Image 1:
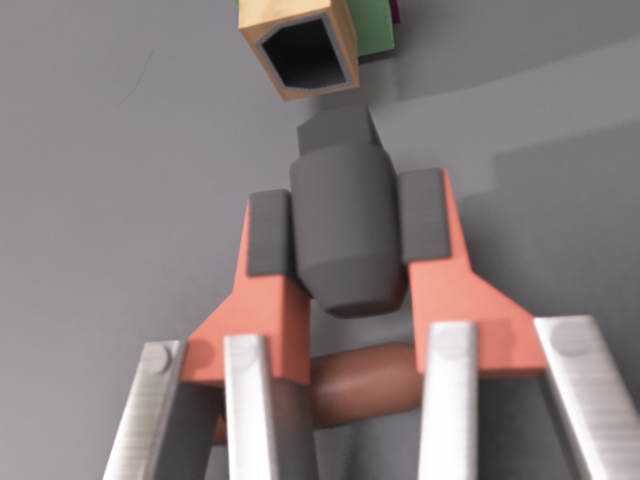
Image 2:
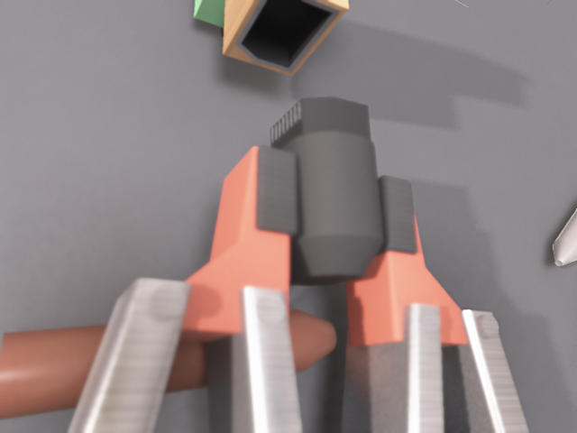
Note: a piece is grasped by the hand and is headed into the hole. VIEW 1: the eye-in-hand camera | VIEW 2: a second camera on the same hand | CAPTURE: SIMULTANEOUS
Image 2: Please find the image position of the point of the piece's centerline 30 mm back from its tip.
[320, 261]

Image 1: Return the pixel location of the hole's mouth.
[304, 59]

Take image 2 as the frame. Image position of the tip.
[313, 119]

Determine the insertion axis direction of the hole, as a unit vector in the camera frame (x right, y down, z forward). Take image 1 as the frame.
[-0.03, -0.94, 0.35]

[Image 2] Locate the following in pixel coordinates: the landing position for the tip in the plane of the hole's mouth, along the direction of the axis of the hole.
[310, 43]

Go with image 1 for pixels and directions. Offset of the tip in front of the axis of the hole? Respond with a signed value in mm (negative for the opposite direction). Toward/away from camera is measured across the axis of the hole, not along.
2

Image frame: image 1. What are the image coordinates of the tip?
[341, 135]

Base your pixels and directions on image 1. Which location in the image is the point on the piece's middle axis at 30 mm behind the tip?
[360, 289]

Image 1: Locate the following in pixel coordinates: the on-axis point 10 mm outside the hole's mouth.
[305, 100]

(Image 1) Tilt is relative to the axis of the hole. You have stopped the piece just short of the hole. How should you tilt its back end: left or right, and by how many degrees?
Left, 4°

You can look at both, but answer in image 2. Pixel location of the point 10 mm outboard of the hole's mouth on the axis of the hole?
[282, 71]

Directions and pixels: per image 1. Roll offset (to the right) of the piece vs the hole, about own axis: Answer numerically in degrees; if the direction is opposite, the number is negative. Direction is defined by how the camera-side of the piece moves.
0

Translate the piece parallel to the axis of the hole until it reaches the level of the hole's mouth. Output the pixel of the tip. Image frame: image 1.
[337, 52]

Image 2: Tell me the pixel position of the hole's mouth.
[281, 33]

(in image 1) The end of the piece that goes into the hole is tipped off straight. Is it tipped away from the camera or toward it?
toward

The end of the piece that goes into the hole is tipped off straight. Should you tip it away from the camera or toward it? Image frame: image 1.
away

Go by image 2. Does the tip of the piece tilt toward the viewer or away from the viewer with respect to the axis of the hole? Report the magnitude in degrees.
toward, 5°
